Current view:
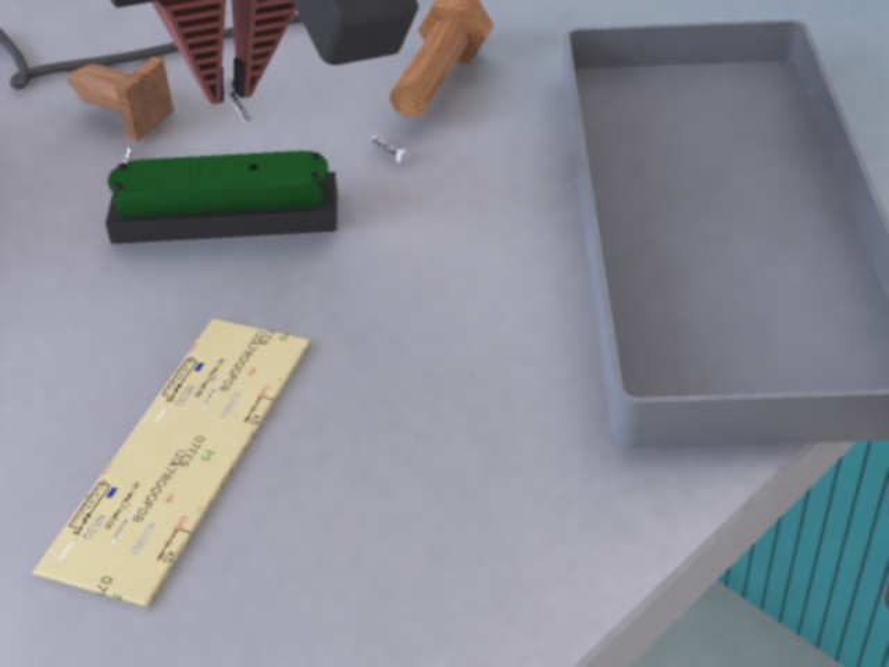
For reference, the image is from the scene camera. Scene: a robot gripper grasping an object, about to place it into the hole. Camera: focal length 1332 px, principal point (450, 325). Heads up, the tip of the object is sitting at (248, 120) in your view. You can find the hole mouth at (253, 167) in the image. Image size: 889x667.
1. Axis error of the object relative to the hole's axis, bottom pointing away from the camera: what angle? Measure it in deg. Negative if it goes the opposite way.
7
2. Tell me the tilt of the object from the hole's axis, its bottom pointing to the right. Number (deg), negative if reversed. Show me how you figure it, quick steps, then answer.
Bottom at (248, 120)
20 mm back along its center line: (226, 86)
If it were straight, that would be at (241, 78)
The difference has a component of 16.2 px to the left
At about 2.48 px/mm, that's 16.2 / 2.48 = 6.5 mm
Its rear end leans asin(6.5 / 20) = 19° that way, so its bottom points to the right
So: 19
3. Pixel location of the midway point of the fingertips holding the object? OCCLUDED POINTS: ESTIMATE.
(228, 97)
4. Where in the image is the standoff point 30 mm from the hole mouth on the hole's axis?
(243, 107)
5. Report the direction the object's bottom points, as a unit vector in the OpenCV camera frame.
[0.33, 0.57, 0.75]
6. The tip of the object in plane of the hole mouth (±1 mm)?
No
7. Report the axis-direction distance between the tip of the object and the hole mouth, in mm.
24.0
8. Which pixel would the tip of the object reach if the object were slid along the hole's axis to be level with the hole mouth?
(255, 167)
